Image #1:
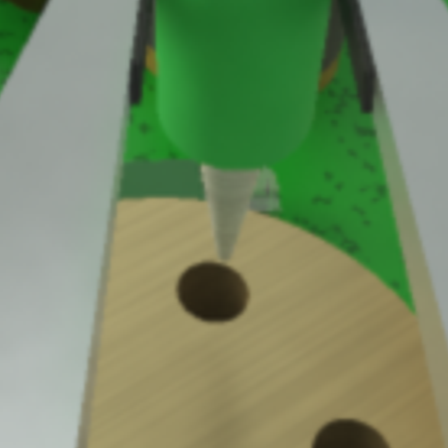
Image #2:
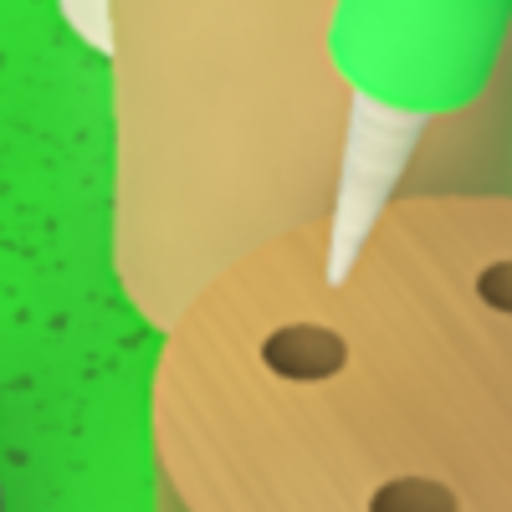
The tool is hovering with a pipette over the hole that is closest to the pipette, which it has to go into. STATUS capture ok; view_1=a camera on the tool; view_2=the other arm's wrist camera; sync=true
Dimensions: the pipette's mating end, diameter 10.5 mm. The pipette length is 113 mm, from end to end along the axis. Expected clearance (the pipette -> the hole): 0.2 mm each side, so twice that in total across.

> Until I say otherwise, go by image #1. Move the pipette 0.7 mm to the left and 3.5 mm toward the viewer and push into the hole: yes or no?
No. That move goes the wrong way. Swing the pipette's top 3° to the right and 13° away from the viewer, pivoting on its tip. Move the pipette 0.7 mm to the left and 3.5 mm away from the viewer. Then push it straight in.
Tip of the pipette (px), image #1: (224, 254)
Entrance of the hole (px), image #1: (212, 291)
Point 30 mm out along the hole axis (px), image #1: (237, 148)
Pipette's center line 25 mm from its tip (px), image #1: (231, 159)
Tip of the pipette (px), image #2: (335, 278)
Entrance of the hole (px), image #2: (304, 352)
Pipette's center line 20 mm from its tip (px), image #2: (373, 163)
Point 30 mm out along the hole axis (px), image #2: (309, 161)
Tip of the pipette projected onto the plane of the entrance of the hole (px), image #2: (332, 355)
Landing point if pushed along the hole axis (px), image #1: (214, 312)
